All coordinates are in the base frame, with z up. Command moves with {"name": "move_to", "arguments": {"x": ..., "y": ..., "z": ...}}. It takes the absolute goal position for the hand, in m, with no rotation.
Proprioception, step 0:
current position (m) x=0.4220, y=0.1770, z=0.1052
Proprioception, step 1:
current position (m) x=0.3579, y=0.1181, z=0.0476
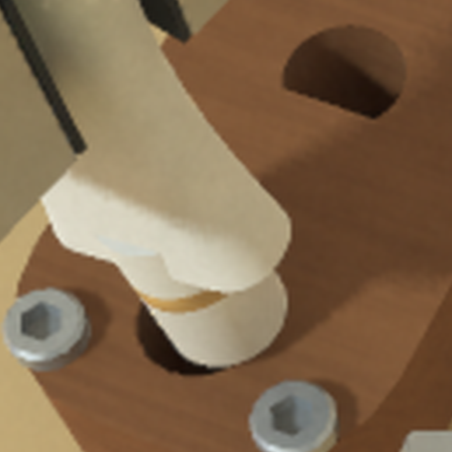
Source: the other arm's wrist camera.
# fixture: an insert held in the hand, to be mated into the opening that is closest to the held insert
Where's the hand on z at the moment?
0.0476 m
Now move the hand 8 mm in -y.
{"name": "move_to", "arguments": {"x": 0.3579, "y": 0.1101, "z": 0.0476}}
